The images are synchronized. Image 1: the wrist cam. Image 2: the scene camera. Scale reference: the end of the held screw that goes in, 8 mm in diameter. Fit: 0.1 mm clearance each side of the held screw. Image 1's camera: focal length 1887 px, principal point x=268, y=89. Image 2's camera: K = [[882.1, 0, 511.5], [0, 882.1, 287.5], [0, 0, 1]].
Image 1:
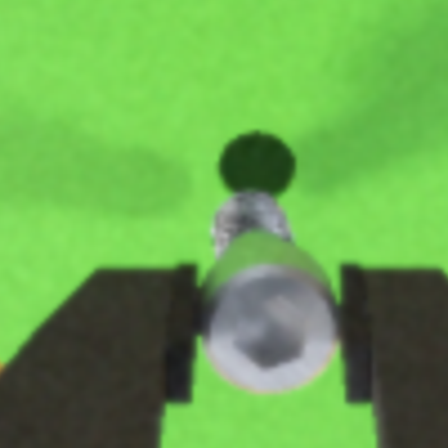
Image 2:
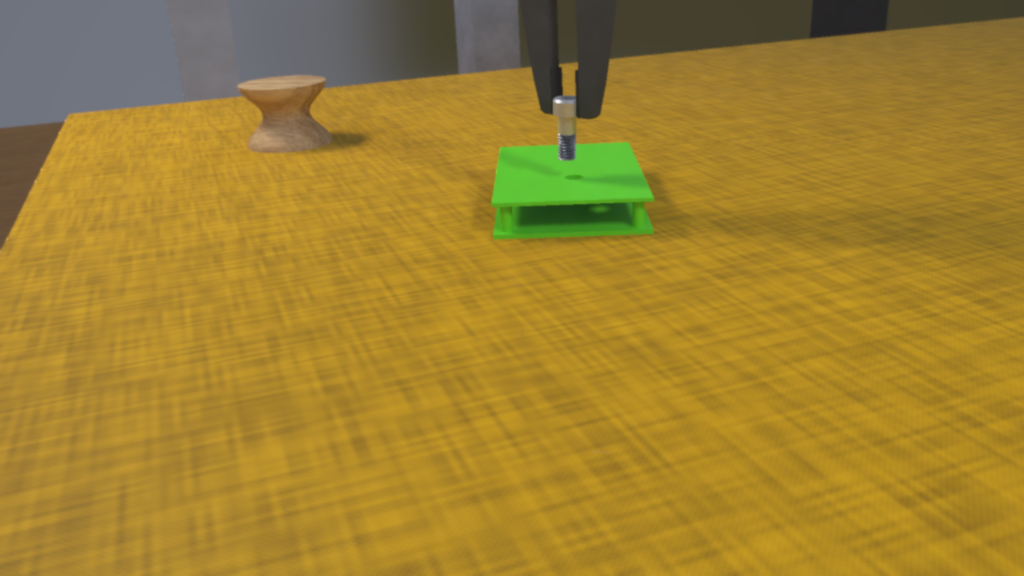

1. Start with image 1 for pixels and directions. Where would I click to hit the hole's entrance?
x=256, y=168
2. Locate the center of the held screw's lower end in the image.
x=249, y=226
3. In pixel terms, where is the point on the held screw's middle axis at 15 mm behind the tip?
x=261, y=283
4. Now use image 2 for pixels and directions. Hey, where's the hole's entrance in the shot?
x=573, y=177
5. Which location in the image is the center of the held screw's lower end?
x=566, y=158
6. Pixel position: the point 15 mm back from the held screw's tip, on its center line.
x=567, y=124
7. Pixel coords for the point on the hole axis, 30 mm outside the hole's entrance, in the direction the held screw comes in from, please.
x=572, y=108
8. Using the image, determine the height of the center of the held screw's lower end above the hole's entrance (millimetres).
8.8
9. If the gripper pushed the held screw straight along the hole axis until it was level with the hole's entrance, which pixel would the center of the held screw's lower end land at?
x=567, y=178
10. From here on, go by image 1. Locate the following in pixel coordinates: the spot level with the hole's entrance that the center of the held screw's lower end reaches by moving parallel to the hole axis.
x=248, y=197
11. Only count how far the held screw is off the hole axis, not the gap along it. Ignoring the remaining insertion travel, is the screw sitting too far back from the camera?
Yes.
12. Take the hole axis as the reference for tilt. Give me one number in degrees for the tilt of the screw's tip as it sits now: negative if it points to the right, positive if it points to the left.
+3°
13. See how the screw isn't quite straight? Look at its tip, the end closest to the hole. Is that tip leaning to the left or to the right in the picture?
Left
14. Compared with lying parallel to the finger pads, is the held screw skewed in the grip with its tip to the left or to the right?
Left
